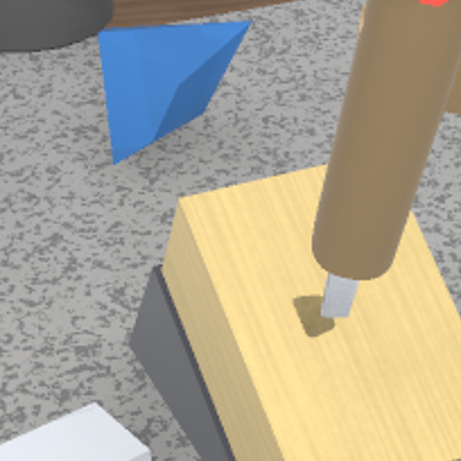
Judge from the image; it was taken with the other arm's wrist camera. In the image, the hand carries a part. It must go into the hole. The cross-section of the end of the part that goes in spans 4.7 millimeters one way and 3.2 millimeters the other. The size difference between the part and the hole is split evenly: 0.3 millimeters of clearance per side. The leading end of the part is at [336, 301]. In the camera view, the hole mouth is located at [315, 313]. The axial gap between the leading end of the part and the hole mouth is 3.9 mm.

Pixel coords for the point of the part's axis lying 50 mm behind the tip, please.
[409, 47]

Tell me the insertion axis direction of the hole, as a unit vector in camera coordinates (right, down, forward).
[-0.26, 0.43, 0.86]

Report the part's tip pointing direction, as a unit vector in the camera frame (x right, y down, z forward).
[-0.19, 0.42, 0.89]

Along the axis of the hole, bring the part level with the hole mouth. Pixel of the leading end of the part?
[329, 316]

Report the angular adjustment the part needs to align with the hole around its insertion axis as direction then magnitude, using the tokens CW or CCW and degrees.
CCW 30

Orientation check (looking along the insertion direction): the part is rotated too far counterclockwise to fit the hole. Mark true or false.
False

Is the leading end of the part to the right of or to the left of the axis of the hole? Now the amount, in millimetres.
Right, 1.7 mm

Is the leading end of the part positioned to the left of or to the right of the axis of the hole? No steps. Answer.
Right

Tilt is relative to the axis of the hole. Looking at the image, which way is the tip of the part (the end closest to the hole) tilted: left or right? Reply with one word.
right

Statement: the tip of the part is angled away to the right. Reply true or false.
true

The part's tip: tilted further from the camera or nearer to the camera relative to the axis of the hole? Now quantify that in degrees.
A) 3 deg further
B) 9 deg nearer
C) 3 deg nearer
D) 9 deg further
A

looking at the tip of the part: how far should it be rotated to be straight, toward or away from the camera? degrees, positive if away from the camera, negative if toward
-3°

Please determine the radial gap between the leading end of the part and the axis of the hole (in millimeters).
1.7 mm

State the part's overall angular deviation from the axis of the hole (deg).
5 deg
